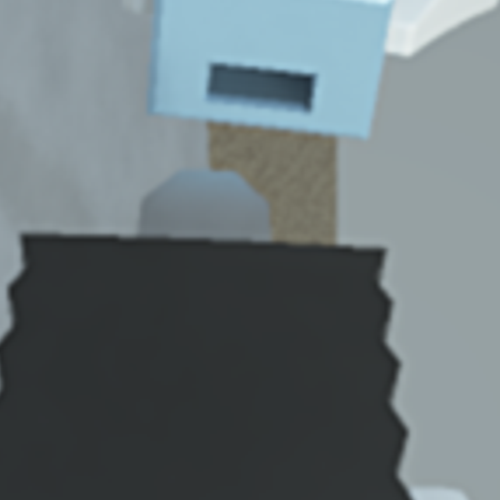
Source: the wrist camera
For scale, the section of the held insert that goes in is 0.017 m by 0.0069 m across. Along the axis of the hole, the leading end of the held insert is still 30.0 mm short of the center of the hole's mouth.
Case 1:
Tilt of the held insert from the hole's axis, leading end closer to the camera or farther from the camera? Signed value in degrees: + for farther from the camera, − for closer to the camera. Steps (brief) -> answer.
If it were straight, the held insert would be seen about 32° from end-on
It's seen about 37° from end-on
Its back end leans 37 - 32 = 5° farther from the camera, so its leading end points closer to the camera
=> -5
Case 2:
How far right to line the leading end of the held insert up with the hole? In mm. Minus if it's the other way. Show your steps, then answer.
Leading end at (207, 178), hole at (260, 87)
Gap along the axis ≈ 30.0 mm
Pushed straight in, it lands at (222, 80)
Its miss has a component of 39.0 px left
Scale that way ≈ 6.21 px/mm
Offset = 39.0 / 6.21 = 6.3 mm
=> 6.3
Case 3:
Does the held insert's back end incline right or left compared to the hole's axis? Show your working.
Leading end at (207, 178)
50 mm back along its center line: (193, 456)
If it were straight, that would be at (171, 429)
The difference has a component of 24.0 px right
At about 9.23 px/mm, that's 24.0 / 9.23 = 2.6 mm
Its back end leans asin(2.6 / 50) = 3° that way, so its leading end points left
=> right
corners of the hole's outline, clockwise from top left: (208, 61), (317, 74), (311, 114), (204, 101)
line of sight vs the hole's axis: 28°
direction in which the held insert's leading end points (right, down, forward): [-0.04, -0.77, 0.64]
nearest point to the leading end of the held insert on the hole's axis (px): (251, 186)
